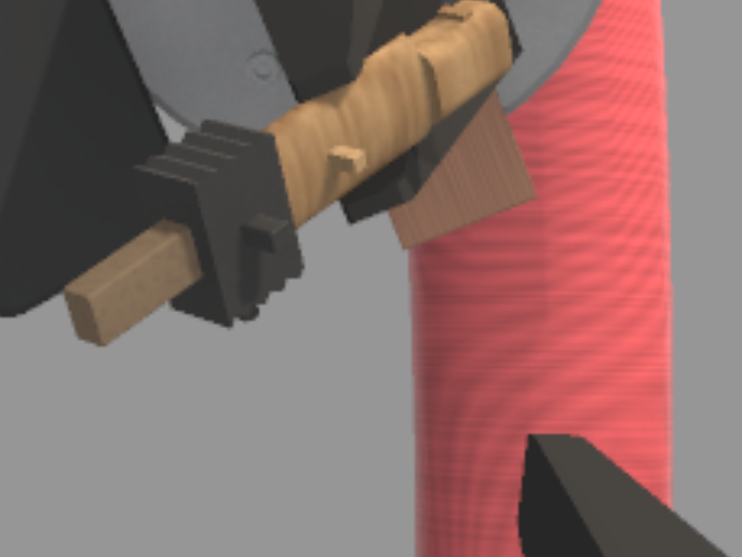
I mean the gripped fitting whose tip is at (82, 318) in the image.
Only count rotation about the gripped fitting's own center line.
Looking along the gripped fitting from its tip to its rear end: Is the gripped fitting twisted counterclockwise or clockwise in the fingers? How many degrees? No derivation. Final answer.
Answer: Clockwise, 15 degrees
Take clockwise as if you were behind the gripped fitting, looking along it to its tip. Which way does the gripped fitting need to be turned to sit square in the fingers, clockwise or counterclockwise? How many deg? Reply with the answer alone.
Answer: Clockwise, 15 degrees
